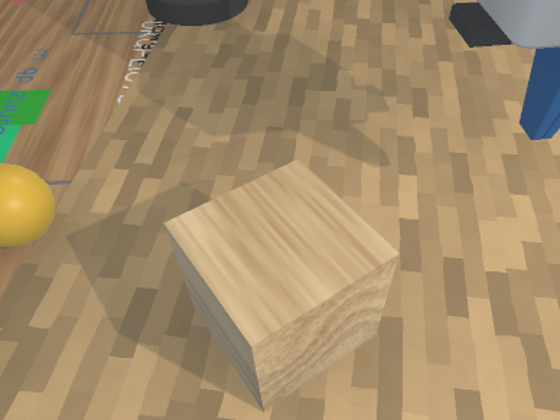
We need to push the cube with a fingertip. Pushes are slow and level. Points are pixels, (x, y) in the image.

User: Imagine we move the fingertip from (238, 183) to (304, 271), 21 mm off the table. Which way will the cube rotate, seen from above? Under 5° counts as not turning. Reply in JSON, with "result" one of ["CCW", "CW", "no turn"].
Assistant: {"result": "CW"}
